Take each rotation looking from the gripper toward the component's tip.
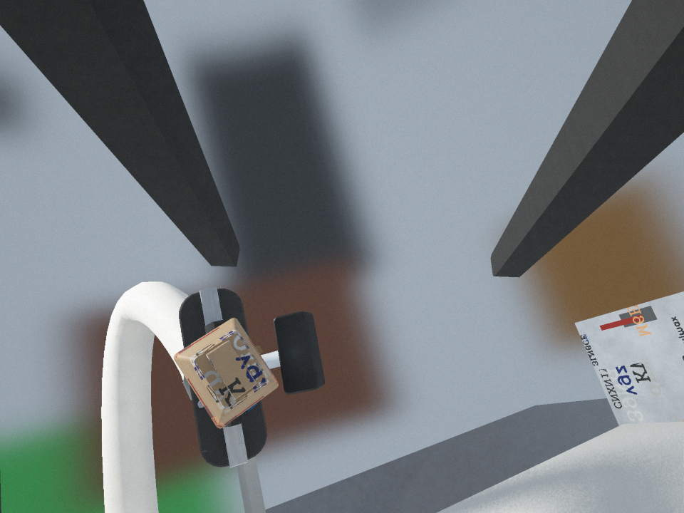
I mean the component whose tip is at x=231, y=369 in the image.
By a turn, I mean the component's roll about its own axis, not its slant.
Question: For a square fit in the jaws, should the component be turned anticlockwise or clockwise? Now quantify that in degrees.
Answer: Anticlockwise, 22°
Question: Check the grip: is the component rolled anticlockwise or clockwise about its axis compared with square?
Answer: Clockwise
